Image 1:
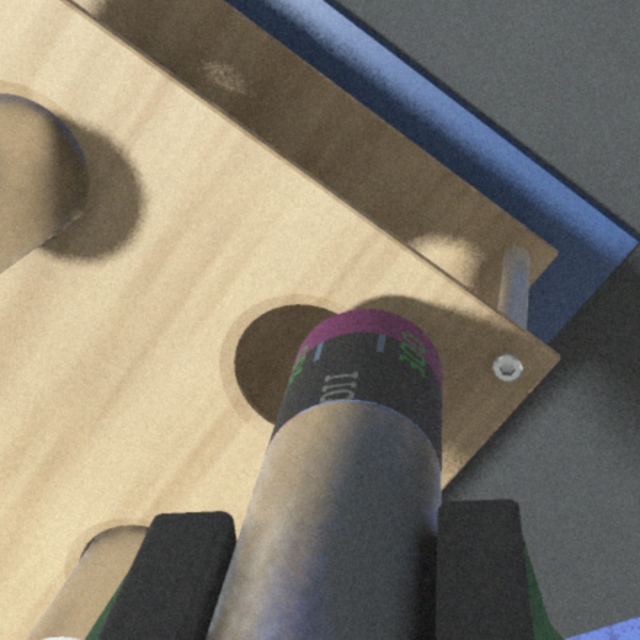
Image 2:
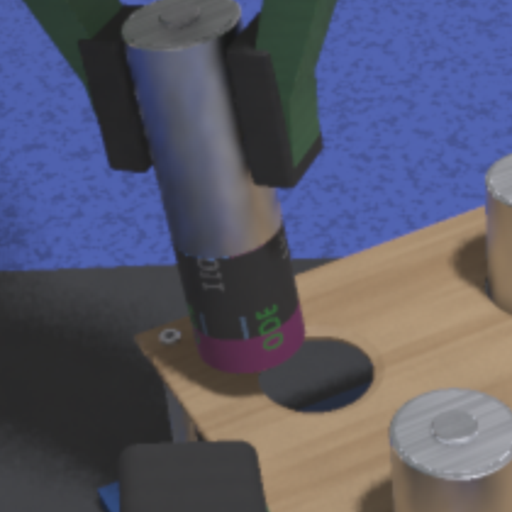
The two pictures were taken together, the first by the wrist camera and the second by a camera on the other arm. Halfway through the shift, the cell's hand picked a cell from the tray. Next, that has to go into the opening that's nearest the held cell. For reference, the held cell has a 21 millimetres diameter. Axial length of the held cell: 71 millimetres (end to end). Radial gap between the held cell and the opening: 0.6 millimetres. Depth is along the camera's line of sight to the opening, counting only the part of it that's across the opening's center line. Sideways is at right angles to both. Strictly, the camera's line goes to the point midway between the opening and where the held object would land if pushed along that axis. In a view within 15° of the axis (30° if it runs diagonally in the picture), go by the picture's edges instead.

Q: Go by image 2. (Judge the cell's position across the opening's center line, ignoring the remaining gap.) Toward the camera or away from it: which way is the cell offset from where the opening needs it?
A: Away

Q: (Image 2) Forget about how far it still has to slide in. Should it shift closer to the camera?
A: Yes

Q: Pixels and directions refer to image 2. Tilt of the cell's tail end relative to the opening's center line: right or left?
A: left

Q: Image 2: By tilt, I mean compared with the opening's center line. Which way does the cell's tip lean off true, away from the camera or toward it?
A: Toward

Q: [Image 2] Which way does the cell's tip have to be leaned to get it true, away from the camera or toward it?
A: Away
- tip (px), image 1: (369, 375)
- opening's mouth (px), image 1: (304, 374)
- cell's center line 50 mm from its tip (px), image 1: (330, 613)
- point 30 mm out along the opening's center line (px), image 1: (250, 486)
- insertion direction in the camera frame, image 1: [0.08, -0.38, 0.92]
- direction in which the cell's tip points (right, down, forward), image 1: [-0.02, -0.38, 0.93]
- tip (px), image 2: (251, 339)
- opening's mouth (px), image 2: (315, 369)
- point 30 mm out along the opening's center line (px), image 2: (303, 244)
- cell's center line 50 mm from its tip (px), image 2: (202, 117)
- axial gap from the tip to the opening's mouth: 7.1 mm
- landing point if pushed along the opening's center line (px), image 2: (254, 368)
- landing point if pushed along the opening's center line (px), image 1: (376, 353)

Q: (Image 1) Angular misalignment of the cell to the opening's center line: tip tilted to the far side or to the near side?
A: far side

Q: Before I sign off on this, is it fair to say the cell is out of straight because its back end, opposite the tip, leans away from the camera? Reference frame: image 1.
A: No
